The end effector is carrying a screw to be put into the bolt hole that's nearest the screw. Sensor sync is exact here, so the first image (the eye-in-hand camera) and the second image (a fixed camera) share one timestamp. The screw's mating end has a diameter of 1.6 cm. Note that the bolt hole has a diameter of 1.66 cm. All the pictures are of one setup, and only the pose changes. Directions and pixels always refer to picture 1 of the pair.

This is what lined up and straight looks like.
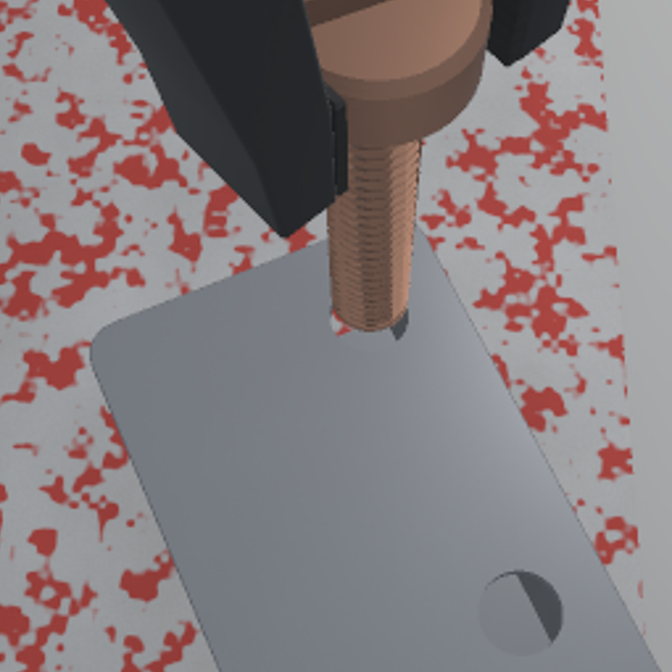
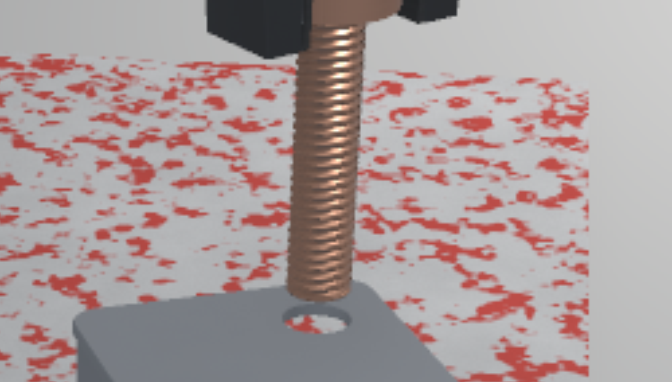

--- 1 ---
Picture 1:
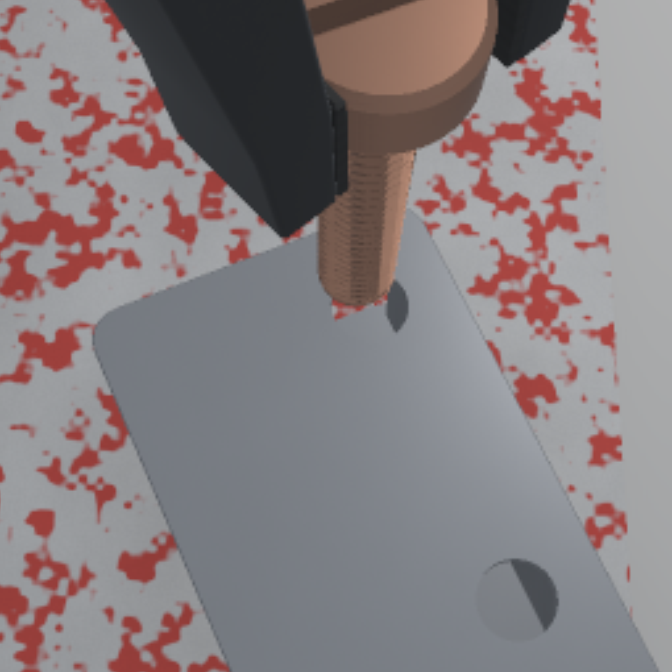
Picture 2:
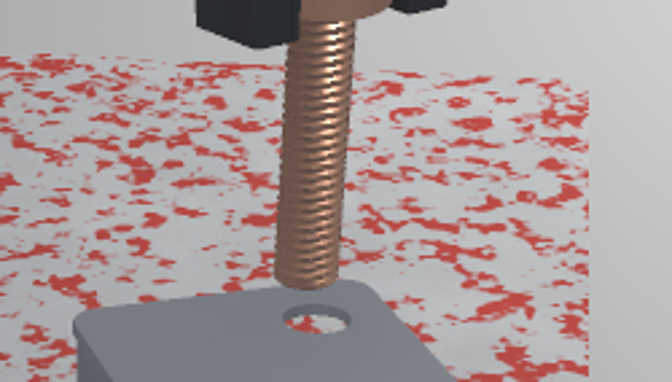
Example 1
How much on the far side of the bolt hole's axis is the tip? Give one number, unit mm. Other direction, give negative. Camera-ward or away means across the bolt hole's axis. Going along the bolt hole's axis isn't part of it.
2.5
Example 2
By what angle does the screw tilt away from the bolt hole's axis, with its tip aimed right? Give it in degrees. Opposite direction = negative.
-1
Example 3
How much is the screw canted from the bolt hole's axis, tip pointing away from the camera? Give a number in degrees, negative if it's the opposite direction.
3
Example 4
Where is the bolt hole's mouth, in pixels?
[370, 305]

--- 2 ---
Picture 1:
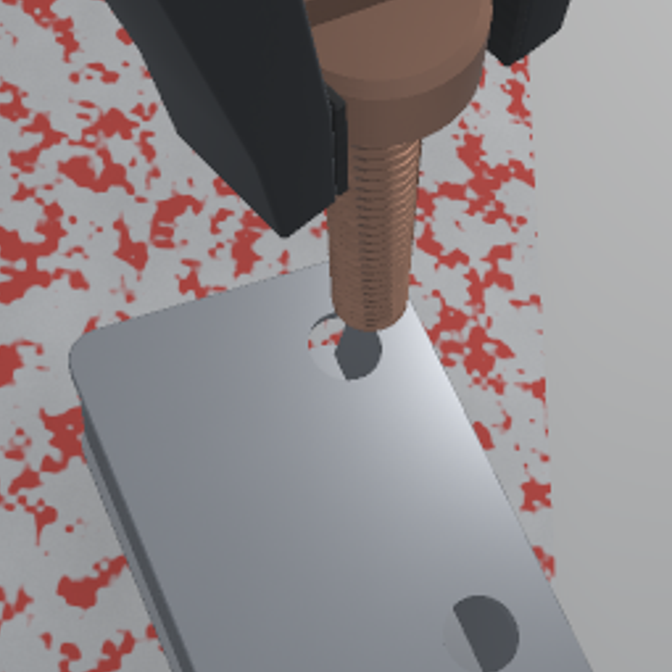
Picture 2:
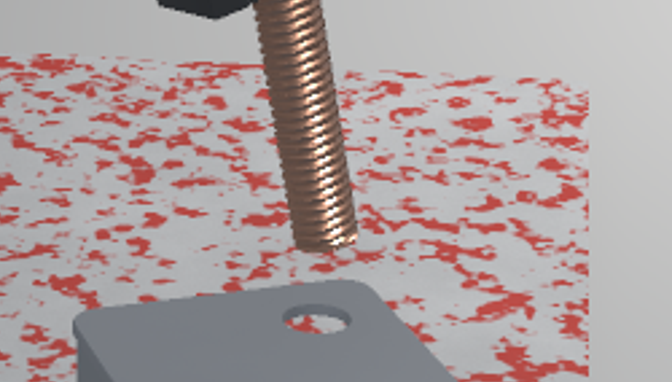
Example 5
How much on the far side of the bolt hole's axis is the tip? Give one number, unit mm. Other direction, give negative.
1.6
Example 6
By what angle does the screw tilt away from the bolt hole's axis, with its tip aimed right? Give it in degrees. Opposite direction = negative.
11
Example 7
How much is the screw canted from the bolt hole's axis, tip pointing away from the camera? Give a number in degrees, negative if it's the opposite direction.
5
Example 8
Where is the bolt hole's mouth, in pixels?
[345, 345]
